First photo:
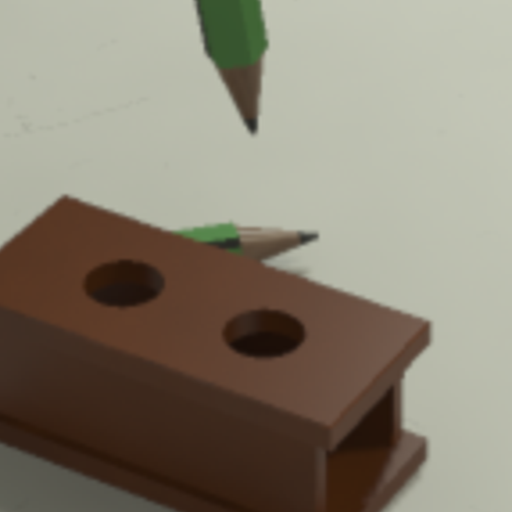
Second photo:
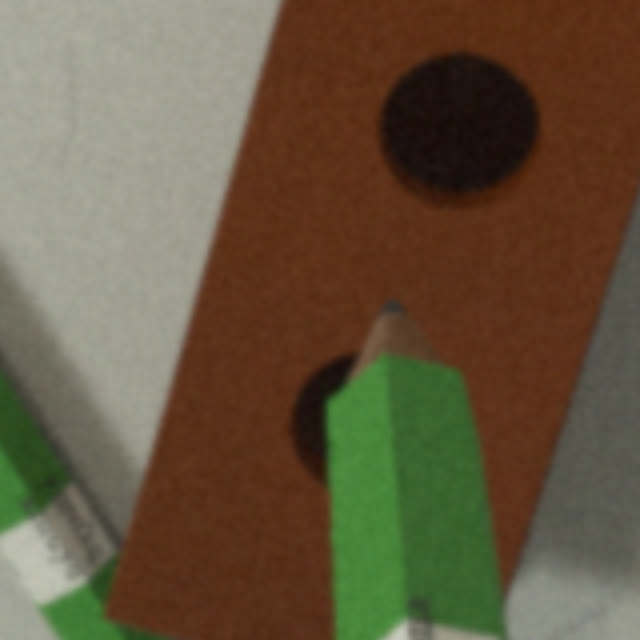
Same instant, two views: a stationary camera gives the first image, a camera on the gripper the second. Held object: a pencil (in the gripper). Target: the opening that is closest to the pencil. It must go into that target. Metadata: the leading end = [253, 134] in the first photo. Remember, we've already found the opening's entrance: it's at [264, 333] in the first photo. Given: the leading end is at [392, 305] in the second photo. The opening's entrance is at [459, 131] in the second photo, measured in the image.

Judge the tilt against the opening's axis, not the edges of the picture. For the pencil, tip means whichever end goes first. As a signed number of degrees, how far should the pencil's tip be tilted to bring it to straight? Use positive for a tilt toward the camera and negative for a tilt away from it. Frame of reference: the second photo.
-7°
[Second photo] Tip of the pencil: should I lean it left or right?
Right.
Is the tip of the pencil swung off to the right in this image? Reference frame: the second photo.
No.
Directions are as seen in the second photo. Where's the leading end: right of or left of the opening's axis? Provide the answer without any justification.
Left
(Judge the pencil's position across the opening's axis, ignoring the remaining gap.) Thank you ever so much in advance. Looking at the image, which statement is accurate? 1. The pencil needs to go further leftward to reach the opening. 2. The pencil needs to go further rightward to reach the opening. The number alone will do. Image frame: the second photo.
2
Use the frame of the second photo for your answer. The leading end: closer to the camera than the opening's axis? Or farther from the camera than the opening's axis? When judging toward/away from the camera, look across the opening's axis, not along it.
Farther
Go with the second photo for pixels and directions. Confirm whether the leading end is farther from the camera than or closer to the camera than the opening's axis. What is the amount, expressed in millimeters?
3 mm farther
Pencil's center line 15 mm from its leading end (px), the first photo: [236, 46]
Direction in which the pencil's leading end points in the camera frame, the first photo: [0.11, 0.75, 0.65]
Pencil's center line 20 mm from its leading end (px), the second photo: [408, 473]
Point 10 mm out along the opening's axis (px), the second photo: [456, 169]
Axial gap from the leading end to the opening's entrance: 32 mm
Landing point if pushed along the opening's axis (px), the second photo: [413, 160]
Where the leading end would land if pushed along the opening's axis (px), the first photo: [255, 317]
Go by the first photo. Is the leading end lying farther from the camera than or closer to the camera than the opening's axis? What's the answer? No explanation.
Farther
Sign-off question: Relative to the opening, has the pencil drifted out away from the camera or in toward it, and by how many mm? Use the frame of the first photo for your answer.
Out away from the camera, 4 mm
